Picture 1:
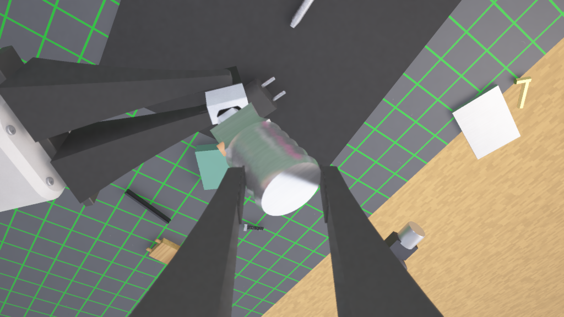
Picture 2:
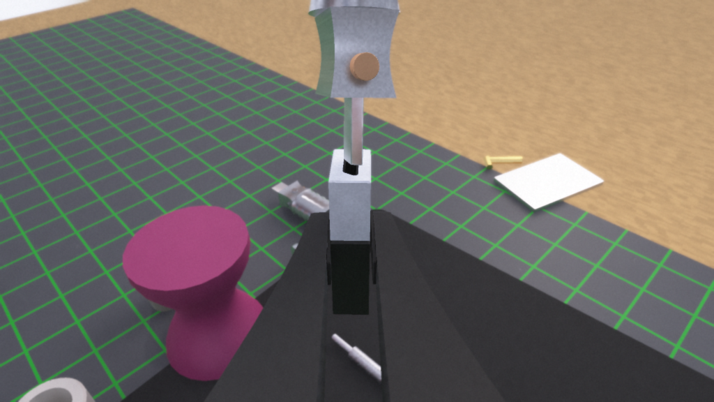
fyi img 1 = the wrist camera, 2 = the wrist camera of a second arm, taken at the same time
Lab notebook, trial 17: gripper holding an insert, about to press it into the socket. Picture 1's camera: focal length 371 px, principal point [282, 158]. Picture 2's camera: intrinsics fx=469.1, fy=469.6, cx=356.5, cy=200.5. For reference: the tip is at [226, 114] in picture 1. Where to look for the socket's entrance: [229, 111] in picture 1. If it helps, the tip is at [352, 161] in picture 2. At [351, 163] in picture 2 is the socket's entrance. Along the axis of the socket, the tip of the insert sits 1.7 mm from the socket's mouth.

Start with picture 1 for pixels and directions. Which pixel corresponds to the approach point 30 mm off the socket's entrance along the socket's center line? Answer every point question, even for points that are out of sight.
[236, 141]

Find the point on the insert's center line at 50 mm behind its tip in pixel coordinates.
[268, 162]

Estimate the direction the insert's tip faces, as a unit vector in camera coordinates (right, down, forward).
[-0.46, -0.48, 0.75]

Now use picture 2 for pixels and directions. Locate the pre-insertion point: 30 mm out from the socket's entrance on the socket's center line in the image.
[350, 49]

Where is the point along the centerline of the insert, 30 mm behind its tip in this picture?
[353, 42]

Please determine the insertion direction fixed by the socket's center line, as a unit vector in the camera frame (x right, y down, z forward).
[0.00, 0.87, 0.50]

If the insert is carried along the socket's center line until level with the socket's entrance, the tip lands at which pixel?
[352, 167]

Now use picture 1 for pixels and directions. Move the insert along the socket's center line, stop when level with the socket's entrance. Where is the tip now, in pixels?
[225, 112]

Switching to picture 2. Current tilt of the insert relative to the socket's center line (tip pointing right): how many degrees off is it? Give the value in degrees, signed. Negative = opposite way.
-1

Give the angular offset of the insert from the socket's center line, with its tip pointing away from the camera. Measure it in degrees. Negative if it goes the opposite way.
-15

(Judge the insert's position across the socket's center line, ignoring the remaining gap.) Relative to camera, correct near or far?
Far

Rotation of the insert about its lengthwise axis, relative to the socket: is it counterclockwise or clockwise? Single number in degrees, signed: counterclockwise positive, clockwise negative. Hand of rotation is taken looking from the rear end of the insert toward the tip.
+15

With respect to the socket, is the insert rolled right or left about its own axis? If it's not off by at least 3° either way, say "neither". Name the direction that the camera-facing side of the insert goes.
Right
